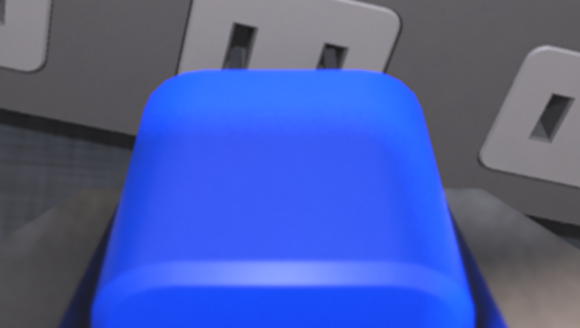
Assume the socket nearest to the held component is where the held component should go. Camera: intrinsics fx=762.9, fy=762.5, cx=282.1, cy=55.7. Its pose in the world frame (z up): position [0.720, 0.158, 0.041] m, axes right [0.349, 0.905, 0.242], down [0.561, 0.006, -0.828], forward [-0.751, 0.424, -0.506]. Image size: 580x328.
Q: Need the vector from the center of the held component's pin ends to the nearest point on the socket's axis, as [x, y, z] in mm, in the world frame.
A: [0.0, 0.0, 1.0]
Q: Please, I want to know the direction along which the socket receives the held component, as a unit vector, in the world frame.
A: [-0.93, 0.37, 0.00]
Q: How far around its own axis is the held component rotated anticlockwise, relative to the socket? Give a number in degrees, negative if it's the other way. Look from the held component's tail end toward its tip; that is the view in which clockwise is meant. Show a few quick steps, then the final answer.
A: Across its tip, its midline runs from (231, 67) to (333, 67)
Matched to the socket, that would run from (232, 56) to (331, 77)
So it's rolled about 14° anticlockwise
So: 14
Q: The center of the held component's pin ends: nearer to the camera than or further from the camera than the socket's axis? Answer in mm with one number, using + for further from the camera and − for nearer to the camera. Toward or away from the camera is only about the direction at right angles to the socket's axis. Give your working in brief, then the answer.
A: Tip at (282, 67), socket at (284, 60)
Gap along the axis ≈ 0.3 mm
Pushed straight in, it lands at (282, 66)
Its miss has a component of 5.7 px further from the camera
Scale that way ≈ 6.14 px/mm
Offset = 5.7 / 6.14 = 0.9 mm
So: 0.9
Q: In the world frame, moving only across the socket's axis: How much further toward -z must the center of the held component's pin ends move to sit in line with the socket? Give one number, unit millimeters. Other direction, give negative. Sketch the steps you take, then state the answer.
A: Move to the right ≈ 0.2 mm, along [0.36, 0.90, 0.23]
Move further from the camera ≈ -0.9 mm, along [0.08, 0.21, -0.97]
z: 0.2 × 0.23 + -0.9 × -0.97 = 0.9 mm
So: -0.9
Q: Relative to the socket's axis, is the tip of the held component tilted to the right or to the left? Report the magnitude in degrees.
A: Left, 1°
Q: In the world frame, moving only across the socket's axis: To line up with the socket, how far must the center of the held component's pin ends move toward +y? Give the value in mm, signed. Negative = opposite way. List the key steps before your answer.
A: Move to the right ≈ 0.2 mm, along [0.36, 0.90, 0.23]
Move further from the camera ≈ -0.9 mm, along [0.08, 0.21, -0.97]
y: 0.2 × 0.9 + -0.9 × 0.21 = 0.0 mm
So: 0.0
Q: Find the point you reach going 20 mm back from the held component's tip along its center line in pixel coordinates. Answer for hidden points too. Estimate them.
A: (282, 160)
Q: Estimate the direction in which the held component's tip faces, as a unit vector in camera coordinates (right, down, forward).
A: [0.00, -0.53, 0.85]
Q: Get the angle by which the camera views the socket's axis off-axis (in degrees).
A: 32°
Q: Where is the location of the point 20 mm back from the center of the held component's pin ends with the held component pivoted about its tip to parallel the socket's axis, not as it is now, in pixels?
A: (280, 158)
